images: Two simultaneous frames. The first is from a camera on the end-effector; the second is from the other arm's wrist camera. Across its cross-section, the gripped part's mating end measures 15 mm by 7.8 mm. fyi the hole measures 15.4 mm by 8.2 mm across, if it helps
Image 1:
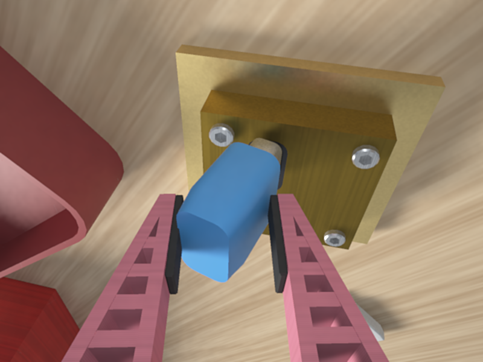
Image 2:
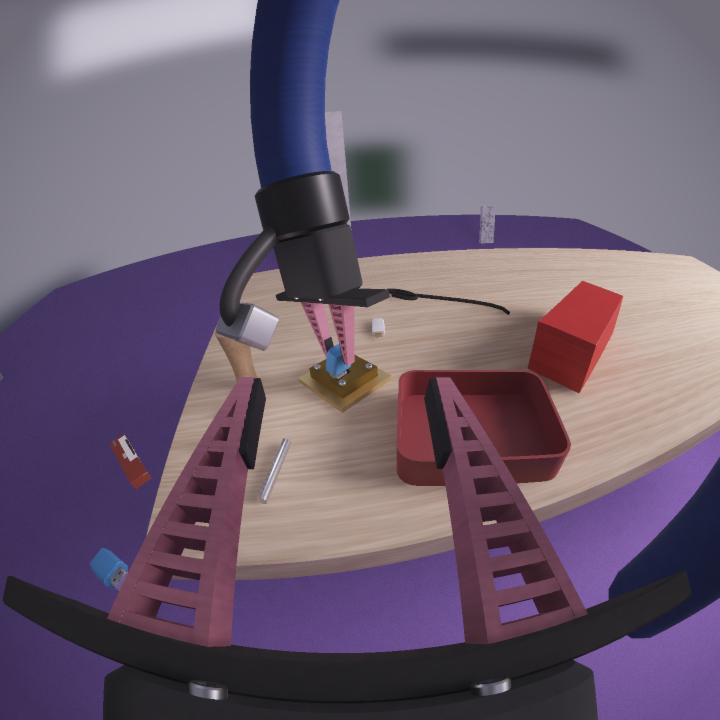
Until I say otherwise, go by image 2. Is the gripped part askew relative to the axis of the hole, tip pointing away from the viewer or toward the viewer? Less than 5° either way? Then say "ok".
Away
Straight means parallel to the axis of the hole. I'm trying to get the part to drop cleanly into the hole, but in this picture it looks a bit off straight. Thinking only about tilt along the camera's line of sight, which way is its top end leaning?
Toward the camera
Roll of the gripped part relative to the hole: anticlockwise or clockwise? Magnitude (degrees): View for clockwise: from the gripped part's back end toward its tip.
0°
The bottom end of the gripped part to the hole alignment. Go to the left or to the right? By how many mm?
3 mm right
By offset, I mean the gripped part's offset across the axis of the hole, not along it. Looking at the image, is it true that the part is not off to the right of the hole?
Yes
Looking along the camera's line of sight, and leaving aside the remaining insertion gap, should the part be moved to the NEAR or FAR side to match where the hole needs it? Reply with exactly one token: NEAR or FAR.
FAR
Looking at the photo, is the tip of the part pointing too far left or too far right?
It's pointing too far left.
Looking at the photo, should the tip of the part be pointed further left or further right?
It should be pointed further right.
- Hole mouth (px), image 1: (265, 166)
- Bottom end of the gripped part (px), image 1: (265, 163)
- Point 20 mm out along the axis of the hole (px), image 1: (252, 225)
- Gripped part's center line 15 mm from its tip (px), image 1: (238, 201)
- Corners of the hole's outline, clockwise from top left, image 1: (251, 141), (284, 146), (277, 189), (248, 184)
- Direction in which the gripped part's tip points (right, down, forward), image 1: [0.46, -0.59, 0.66]
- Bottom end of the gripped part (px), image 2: (337, 372)
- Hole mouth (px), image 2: (341, 373)
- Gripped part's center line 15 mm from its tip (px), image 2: (339, 361)
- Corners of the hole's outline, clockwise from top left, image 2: (331, 375), (344, 368), (350, 371), (337, 379)
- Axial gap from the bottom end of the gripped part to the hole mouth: 2 mm
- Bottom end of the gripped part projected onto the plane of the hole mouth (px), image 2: (338, 375)
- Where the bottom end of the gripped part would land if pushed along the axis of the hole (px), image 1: (266, 157)
